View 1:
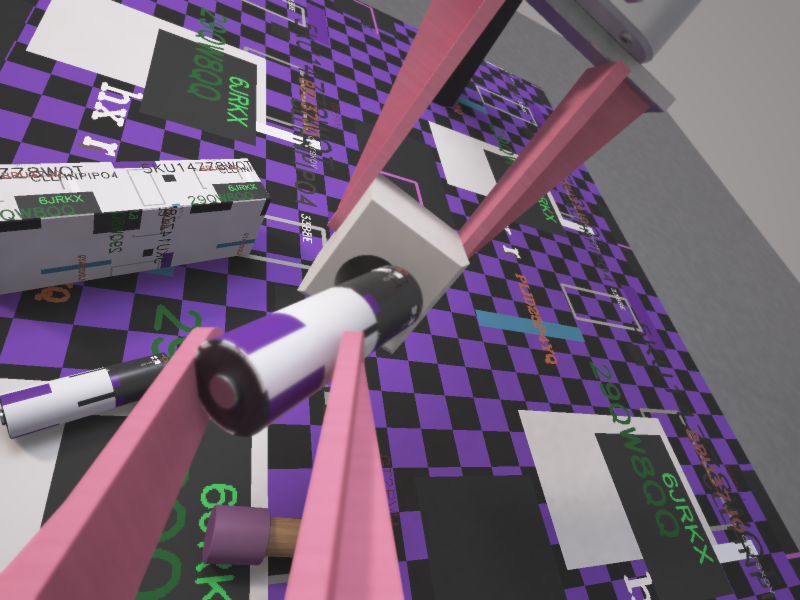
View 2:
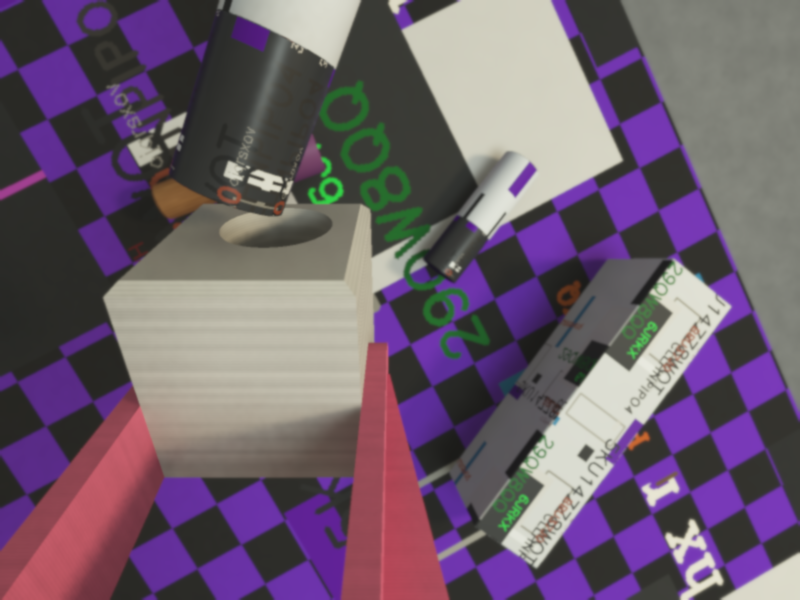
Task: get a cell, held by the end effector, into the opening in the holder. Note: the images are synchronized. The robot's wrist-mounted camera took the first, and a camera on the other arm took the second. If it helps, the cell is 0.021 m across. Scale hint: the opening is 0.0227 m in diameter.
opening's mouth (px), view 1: (367,287)
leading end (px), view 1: (393,297)
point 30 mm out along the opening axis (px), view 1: (359,325)
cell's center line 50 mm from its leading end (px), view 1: (292,353)
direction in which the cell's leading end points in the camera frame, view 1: [0.46, -0.27, 0.85]
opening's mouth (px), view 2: (277,226)
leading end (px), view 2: (227,194)
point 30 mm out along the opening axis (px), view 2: (256,64)
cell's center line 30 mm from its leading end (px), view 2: (281,32)
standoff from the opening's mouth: 8.1 mm
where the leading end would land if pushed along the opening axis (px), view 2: (234,235)
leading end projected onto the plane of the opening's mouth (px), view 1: (394,288)

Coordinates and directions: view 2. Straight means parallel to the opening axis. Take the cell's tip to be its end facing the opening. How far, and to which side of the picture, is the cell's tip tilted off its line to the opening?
26° to the left

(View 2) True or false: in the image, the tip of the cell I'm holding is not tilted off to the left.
False

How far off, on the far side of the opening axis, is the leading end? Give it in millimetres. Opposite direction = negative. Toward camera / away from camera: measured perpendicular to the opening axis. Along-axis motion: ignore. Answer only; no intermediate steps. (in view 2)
-2.8

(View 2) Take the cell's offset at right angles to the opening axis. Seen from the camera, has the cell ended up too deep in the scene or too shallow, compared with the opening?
Too shallow

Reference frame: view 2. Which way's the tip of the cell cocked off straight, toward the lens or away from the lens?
Toward

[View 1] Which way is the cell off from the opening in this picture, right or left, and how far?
Right, 8.8 mm

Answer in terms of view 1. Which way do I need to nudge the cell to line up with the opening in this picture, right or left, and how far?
Left, 8.8 mm
